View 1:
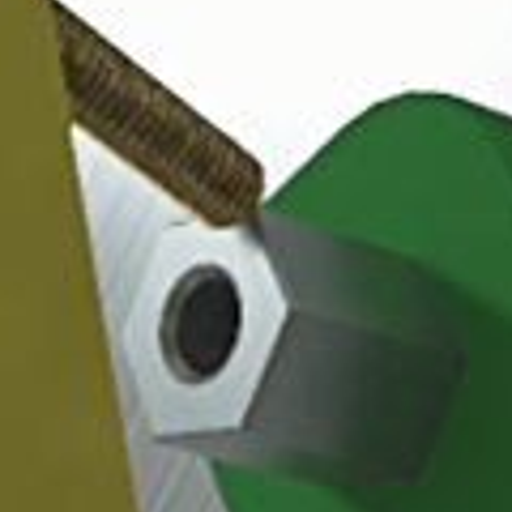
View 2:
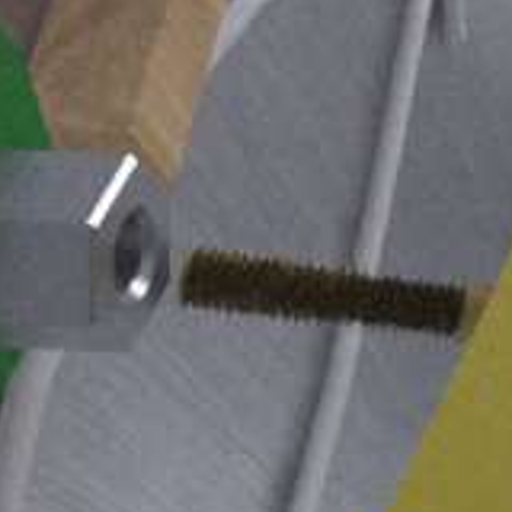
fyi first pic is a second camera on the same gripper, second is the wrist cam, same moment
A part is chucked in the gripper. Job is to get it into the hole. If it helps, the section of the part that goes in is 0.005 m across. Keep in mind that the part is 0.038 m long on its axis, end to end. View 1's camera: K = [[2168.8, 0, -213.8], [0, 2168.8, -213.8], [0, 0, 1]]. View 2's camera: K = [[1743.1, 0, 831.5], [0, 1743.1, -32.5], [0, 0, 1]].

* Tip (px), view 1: x=232, y=192
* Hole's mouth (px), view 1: x=200, y=323
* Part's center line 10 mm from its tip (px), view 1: x=117, y=102
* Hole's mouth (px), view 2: x=135, y=254
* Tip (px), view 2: x=184, y=274
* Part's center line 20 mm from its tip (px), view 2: x=457, y=311
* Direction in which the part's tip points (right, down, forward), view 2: [-0.97, -0.17, -0.18]
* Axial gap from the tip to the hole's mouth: 1 mm
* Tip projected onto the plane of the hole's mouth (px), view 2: x=174, y=274
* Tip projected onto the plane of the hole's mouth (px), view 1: x=242, y=196

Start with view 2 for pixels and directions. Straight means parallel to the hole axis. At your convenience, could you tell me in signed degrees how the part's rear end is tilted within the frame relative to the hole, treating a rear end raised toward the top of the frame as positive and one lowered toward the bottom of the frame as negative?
-5°

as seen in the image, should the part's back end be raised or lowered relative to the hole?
it should be raised.

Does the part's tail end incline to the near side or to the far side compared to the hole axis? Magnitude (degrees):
Far side, 14°

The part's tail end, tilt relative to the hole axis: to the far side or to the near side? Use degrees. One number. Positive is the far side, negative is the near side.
14

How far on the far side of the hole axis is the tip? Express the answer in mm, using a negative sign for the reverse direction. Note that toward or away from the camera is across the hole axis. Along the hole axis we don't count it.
7

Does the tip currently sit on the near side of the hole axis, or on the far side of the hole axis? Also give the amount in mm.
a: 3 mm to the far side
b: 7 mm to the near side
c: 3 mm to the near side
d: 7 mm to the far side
d
